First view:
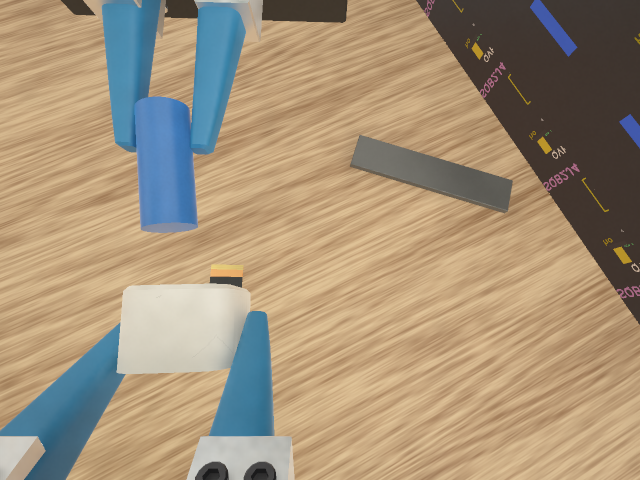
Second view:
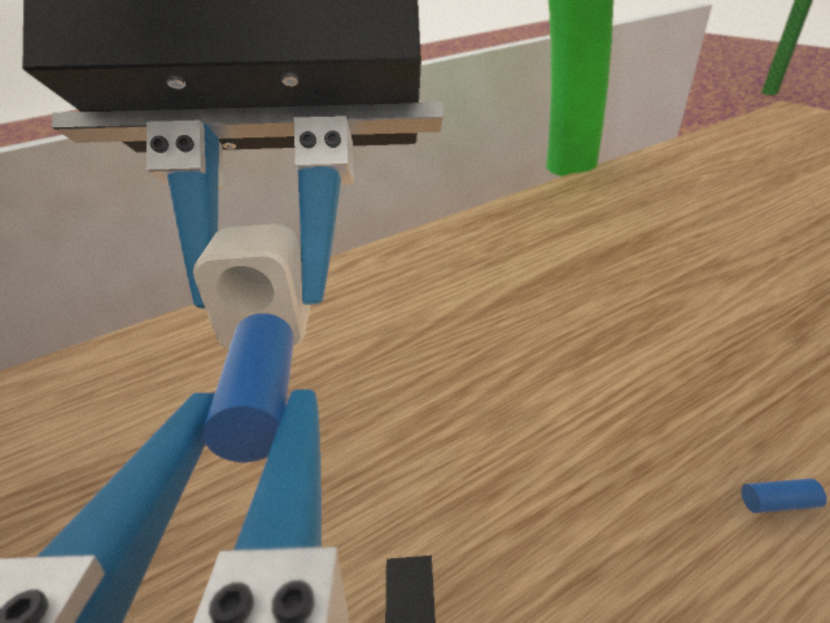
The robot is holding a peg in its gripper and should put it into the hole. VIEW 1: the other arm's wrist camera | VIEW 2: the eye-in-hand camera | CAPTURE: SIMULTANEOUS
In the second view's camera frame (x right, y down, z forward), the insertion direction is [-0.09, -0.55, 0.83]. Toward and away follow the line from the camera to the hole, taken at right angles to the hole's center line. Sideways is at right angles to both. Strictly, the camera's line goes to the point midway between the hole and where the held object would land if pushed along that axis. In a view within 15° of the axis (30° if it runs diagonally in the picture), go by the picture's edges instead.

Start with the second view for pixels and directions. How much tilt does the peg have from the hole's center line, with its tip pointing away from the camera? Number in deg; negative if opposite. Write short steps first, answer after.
If it were straight, the peg would be seen about 39° from end-on
It's seen about 33° from end-on
Its back end leans 39 - 33 = 6° towards the camera, so its tip points away from the camera
Final answer: 6

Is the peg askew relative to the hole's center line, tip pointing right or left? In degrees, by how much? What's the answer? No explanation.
left, 3 degrees

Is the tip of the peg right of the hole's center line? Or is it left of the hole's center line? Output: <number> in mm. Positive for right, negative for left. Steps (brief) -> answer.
Tip at (264, 337), hole at (245, 290)
Gap along the axis ≈ 18.3 mm
Pushed straight in, it lands at (275, 302)
Its miss has a component of 32.7 px right
Scale that way ≈ 3.4 px/mm
Offset = 32.7 / 3.4 = 9.6 mm
Final answer: 9.6

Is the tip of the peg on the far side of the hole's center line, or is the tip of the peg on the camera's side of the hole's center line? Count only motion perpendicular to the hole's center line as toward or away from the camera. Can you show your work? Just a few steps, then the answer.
The second view: tip at (264, 337), hole at (245, 290)
The first view: tip at (170, 228), hole at (187, 286)
Let g be the gap along the axis, d the offset away from the second view's camera, and s the offset to the right in the second view
s ≈ 9.6 mm
In the second view it looks 10.5 mm out along the axis: 0.56 g + 0.82 d - 0.05 s = 10.5
In the first view it looks 17.8 mm out along the axis: 1.0 g - 0.04 d - 0.05 s = 17.8
Solving: g = 18.3 mm, d = 0.9 mm
Final answer: far side
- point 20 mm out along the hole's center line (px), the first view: (191, 217)
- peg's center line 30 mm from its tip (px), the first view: (164, 134)
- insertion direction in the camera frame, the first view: [0.03, 0.98, -0.19]
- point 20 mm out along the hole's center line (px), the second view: (228, 328)
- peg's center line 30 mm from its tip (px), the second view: (249, 409)
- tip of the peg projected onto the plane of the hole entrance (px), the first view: (166, 288)

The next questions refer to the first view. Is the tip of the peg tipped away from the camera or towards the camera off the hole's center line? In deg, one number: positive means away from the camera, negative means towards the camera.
1

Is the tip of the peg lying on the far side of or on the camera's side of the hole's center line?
far side

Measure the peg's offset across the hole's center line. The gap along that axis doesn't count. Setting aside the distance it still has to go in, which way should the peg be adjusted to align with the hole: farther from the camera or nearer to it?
Nearer
